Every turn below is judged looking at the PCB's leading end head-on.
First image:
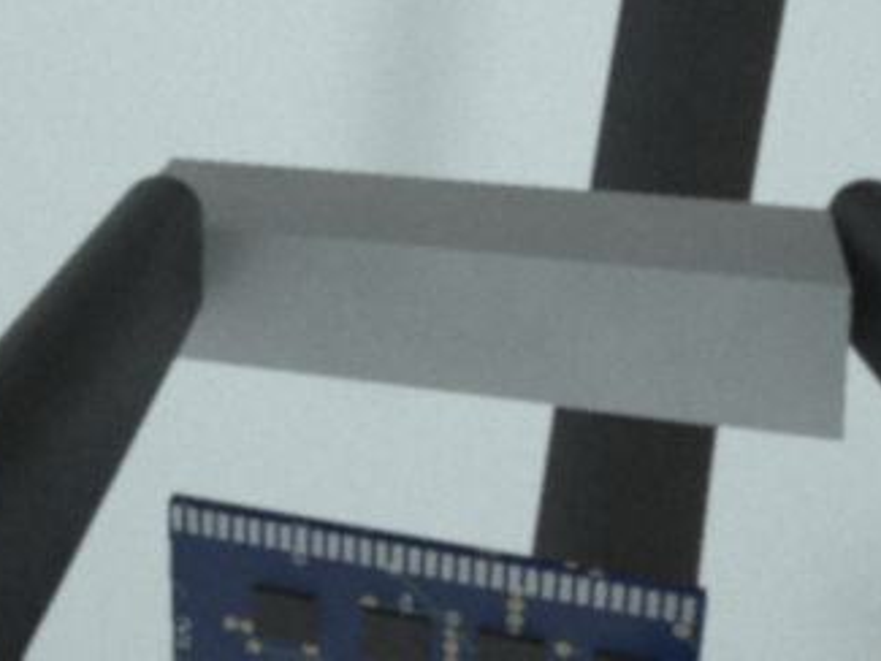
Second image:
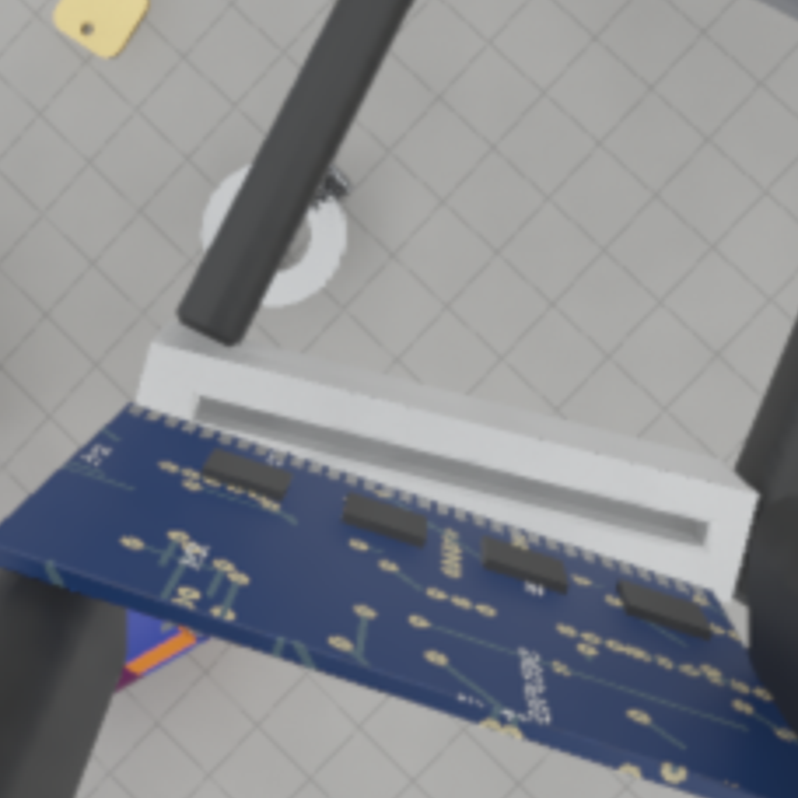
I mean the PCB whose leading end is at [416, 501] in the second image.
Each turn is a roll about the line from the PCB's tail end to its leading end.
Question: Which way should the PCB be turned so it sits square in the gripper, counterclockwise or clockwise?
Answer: clockwise
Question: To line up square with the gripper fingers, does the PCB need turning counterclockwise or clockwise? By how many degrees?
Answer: 16.8° clockwise
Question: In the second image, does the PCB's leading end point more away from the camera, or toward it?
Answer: away
